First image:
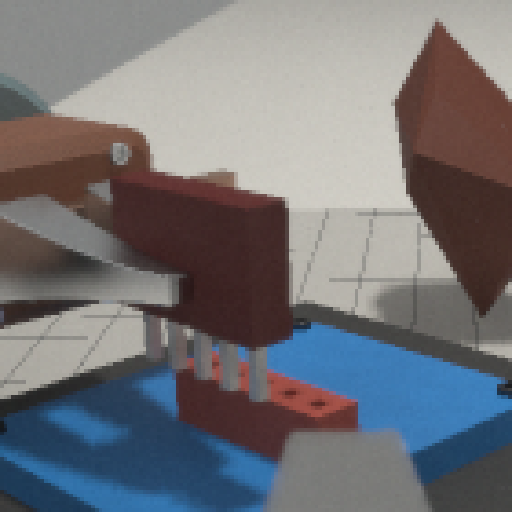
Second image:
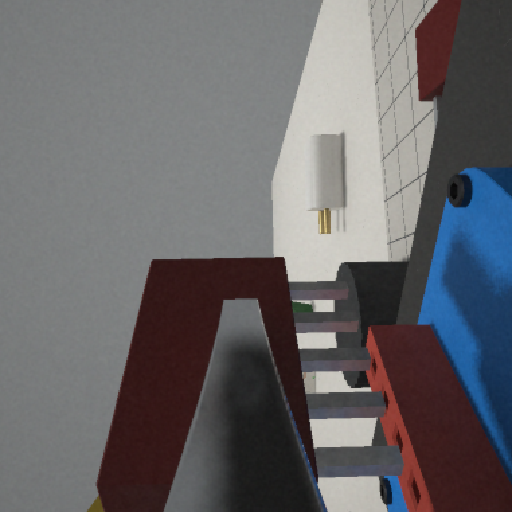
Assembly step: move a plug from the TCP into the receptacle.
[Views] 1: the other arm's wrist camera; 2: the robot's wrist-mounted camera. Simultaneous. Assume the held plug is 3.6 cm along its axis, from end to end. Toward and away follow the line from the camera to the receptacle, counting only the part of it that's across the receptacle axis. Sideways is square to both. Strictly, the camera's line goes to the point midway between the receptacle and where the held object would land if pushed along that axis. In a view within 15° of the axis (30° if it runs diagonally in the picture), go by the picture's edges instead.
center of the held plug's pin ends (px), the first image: [204, 378]
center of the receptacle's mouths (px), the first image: [261, 382]
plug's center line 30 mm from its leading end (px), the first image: [195, 221]
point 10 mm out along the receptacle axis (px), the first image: [259, 334]
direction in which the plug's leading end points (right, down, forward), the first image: [0.02, 0.94, 0.34]
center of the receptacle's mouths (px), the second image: [397, 440]
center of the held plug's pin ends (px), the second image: [368, 358]
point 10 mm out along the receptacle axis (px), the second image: [337, 442]
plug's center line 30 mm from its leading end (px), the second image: [174, 363]
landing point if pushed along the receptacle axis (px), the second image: [408, 358]
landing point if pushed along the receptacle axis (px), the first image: [206, 409]
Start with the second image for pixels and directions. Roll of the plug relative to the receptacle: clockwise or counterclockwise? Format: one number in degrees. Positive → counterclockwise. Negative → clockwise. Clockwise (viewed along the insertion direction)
-2
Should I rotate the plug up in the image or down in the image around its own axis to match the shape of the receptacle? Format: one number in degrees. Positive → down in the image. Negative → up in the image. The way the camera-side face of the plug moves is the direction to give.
-2
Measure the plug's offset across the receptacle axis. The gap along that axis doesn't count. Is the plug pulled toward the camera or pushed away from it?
pulled
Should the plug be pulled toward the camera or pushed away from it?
pushed
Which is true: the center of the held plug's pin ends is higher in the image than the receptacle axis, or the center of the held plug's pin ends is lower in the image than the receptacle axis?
higher
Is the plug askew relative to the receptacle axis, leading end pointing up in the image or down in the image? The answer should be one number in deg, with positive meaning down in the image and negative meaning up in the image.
-1
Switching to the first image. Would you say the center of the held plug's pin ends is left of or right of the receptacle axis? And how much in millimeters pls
left, 10.9 mm
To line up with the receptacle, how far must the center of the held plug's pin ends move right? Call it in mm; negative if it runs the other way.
10.9
